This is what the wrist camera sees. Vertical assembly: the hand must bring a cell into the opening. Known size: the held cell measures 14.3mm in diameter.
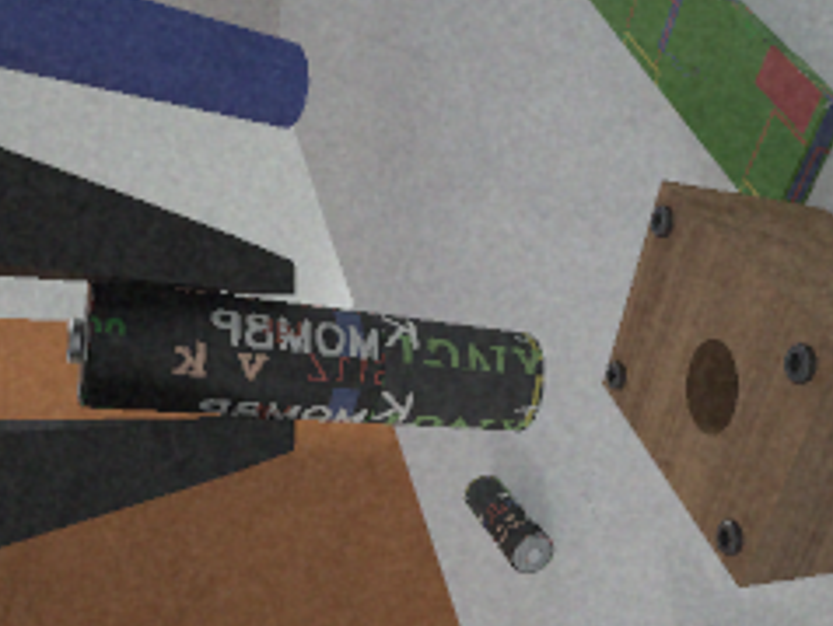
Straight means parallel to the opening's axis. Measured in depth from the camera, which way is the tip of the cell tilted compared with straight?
Away from the camera
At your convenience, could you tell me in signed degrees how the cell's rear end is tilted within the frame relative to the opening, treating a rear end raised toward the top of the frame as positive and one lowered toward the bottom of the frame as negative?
+4.3°
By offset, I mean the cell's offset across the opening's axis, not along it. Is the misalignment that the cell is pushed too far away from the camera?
Yes
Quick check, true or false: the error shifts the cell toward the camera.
False
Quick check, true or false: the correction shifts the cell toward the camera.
True
